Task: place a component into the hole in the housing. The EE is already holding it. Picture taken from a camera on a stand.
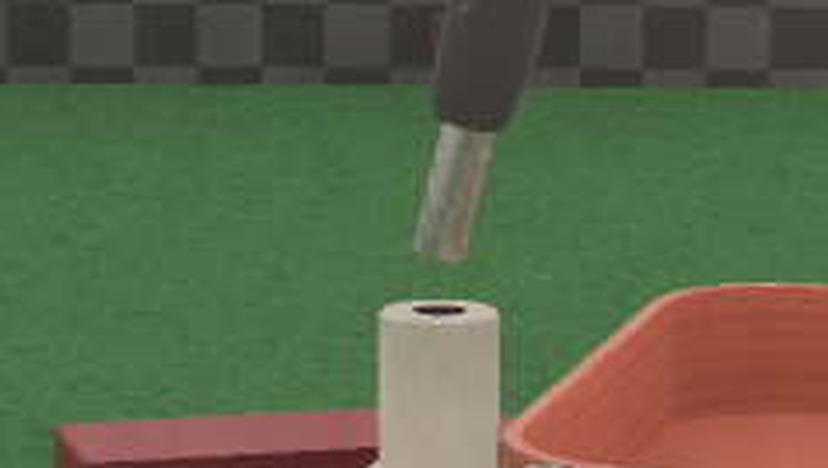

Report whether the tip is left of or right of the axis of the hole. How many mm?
0.4 mm left

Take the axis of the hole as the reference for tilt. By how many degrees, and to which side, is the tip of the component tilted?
13° to the left

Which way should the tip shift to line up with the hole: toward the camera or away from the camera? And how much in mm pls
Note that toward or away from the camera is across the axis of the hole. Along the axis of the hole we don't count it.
Can't tell exactly from this view: somewhere between 12.0 mm toward and 2.0 mm toward. I'd look again from closer, or from another side.
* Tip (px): x=437, y=255
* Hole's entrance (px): x=439, y=310
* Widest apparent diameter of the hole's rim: 54 px
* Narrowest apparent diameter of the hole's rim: 10 px
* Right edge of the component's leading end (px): x=462, y=261
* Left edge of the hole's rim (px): x=412, y=310
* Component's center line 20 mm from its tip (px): x=475, y=101
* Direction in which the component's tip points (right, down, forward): [-0.24, 0.97, 0.11]
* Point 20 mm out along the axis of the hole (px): x=441, y=150
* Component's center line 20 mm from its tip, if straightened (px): x=438, y=97
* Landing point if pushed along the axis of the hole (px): x=436, y=301
